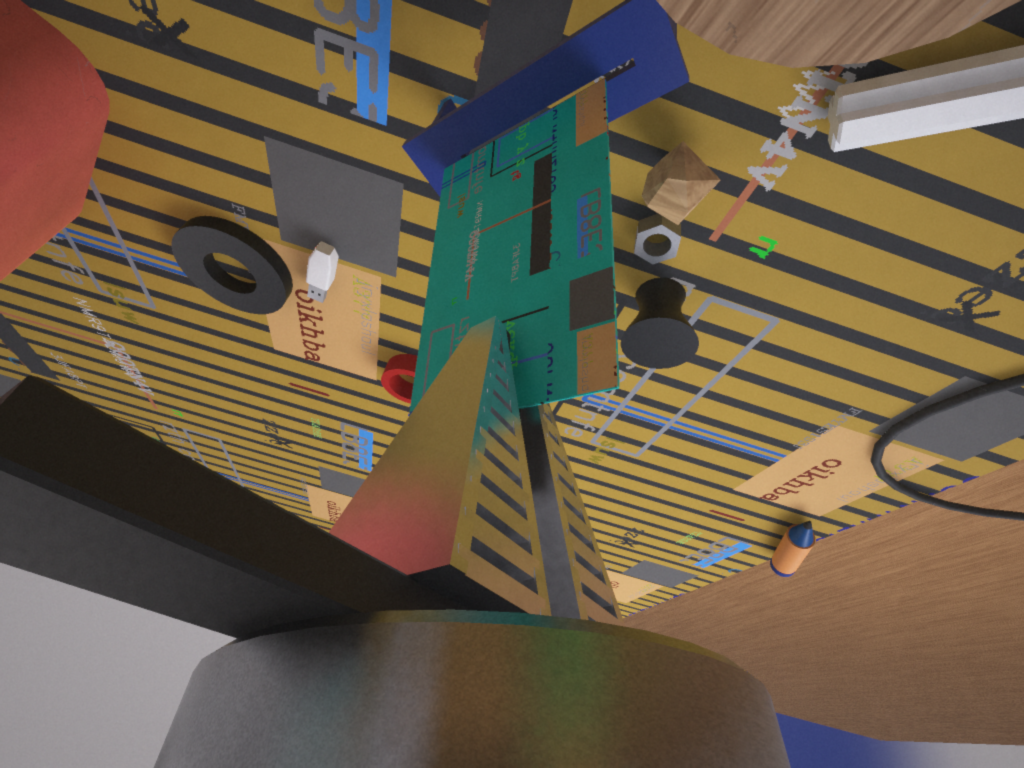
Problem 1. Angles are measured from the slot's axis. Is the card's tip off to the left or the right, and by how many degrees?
The left, 11.6°
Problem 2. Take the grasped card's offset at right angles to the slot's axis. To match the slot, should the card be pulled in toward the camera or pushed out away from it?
Pulled in
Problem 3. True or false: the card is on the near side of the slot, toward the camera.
False
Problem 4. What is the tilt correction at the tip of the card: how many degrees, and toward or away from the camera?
9.2° away from the camera
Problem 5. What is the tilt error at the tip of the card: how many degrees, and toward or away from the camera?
9.2° toward the camera
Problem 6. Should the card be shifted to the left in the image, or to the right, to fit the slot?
It should be shifted to the right.
